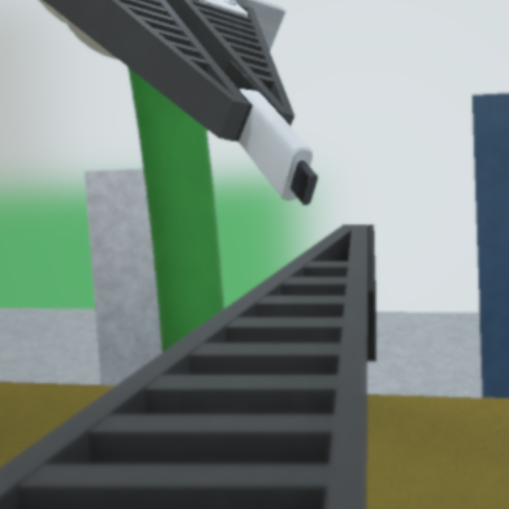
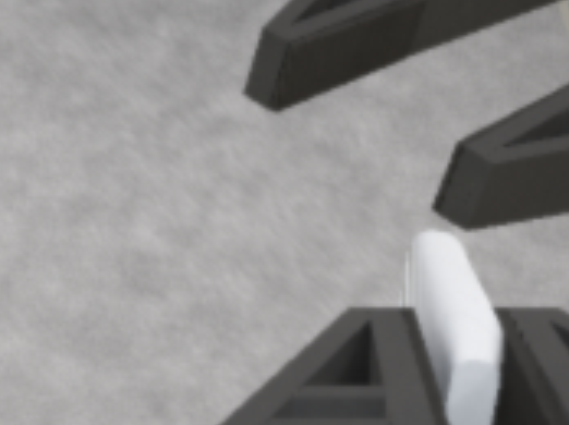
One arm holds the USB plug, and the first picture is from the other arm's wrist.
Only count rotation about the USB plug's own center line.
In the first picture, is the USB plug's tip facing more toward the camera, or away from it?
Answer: Toward
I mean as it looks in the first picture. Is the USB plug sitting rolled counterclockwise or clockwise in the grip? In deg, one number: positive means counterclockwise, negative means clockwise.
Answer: +8
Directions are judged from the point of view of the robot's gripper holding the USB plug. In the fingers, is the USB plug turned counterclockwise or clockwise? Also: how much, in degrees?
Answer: Clockwise, 8°
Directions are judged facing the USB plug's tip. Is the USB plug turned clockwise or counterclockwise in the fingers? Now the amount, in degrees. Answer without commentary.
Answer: Counterclockwise, 8°
